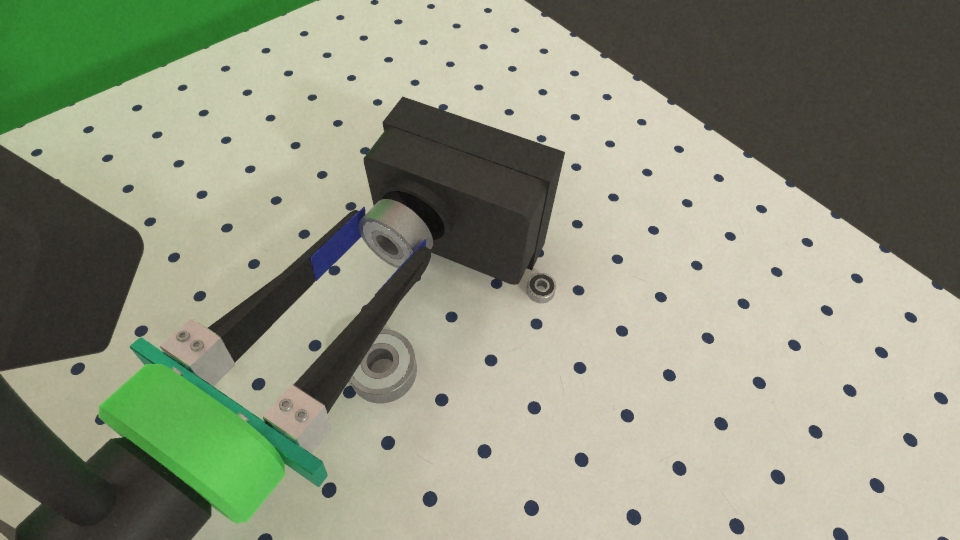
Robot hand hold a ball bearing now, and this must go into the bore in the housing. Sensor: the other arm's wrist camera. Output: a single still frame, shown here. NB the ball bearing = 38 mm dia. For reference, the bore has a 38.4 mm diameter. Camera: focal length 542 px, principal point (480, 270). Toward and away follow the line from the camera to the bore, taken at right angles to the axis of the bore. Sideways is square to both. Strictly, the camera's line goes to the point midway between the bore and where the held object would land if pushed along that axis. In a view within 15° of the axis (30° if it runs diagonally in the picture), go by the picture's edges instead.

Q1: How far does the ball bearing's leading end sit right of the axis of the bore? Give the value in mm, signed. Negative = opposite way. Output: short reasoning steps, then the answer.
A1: Leading end at (403, 226), bore at (413, 216)
Gap along the axis ≈ 6.5 mm
Pushed straight in, it lands at (409, 217)
Its miss has a component of 2.3 px left
Scale that way ≈ 1.85 px/mm
Offset = 2.3 / 1.85 = 1.2 mm
Answer: -1.2
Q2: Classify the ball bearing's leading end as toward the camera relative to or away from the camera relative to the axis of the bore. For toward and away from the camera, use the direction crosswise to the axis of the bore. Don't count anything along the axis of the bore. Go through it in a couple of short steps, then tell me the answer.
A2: Leading end at (403, 226), bore at (413, 216)
Gap along the axis ≈ 6.5 mm
Pushed straight in, it lands at (409, 217)
Its miss has a component of 2.8 px away from the camera
Scale that way ≈ 0.92 px/mm
Offset = 2.8 / 0.92 = 3.0 mm
Answer: away
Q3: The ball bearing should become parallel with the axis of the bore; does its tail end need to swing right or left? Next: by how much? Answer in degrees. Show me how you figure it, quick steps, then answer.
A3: Leading end at (403, 226)
10 mm back along its center line: (392, 238)
If it were straight, that would be at (394, 240)
The difference has a component of 2.4 px left
At about 1.9 px/mm, that's 2.4 / 1.9 = 1.3 mm
Its tail end leans asin(1.3 / 10) = 7° that way, so its leading end points right
Answer: 7° right
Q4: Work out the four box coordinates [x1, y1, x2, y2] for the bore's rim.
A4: [381, 191, 444, 240]
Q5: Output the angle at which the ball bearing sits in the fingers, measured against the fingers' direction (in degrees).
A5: 5
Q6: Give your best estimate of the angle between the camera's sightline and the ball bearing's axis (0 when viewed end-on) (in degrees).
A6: 62
